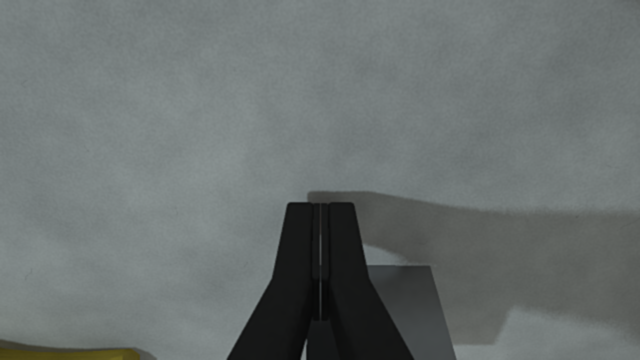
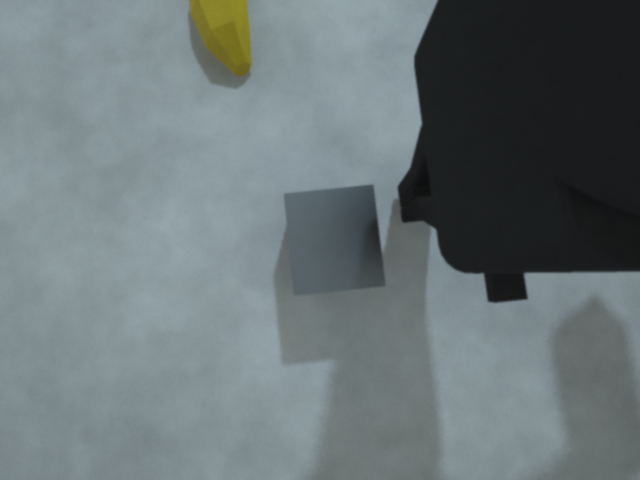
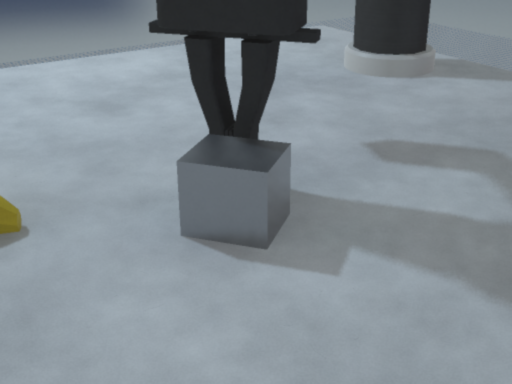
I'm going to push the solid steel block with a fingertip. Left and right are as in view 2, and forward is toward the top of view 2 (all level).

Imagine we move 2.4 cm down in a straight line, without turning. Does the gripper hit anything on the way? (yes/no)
yes
